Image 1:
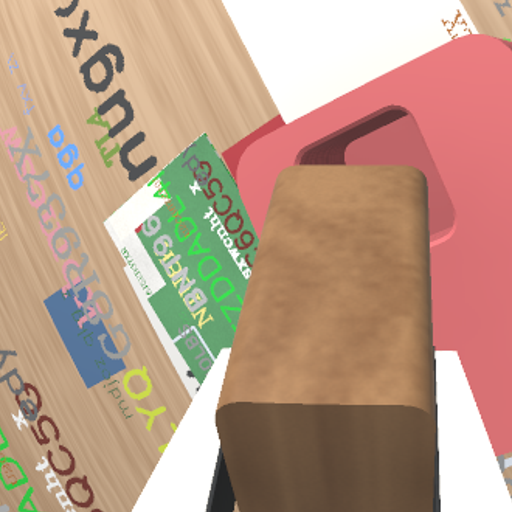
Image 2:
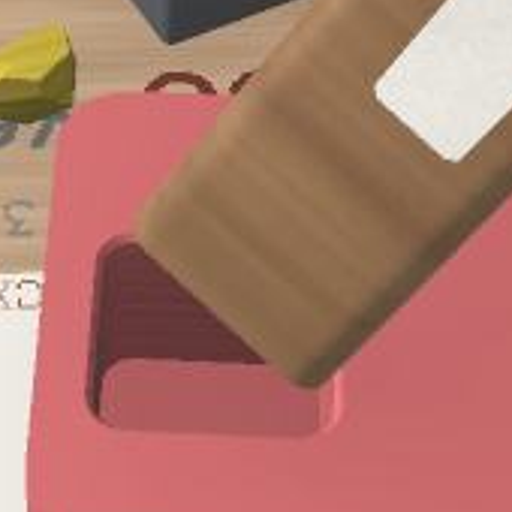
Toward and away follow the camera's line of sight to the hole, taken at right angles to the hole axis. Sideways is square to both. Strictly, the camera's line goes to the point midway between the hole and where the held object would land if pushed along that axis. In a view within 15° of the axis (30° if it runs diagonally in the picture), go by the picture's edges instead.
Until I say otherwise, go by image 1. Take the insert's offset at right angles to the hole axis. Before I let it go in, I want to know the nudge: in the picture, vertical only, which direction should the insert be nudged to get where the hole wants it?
Up
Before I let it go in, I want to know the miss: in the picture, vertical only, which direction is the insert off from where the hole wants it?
Down
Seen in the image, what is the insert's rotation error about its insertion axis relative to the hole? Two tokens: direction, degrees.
clockwise 29
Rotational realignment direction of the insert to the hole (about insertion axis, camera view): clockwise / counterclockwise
counterclockwise
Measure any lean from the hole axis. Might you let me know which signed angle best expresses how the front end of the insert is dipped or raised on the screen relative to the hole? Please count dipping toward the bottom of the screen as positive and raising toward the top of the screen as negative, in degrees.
-30°
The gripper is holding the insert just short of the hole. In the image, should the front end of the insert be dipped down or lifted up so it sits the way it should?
down
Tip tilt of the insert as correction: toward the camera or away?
As correction, the tip should be tilted 7° toward the camera.
